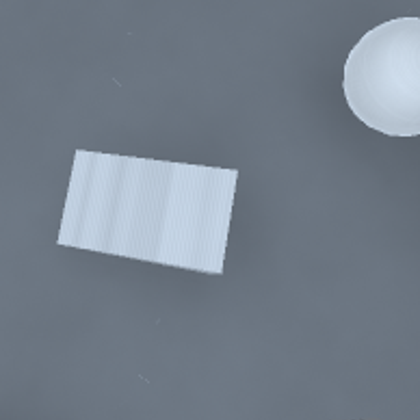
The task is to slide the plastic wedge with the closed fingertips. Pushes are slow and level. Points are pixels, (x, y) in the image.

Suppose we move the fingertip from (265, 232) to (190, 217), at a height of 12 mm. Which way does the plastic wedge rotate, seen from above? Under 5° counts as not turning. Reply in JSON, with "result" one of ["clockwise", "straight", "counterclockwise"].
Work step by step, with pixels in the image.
In the image, it goes mostly left.
The center of mass is at (164, 213).
The push's line passes through the center of mass.
Pushing left, through the center of mass, slides it with almost no turn.
Answer: {"result": "straight"}
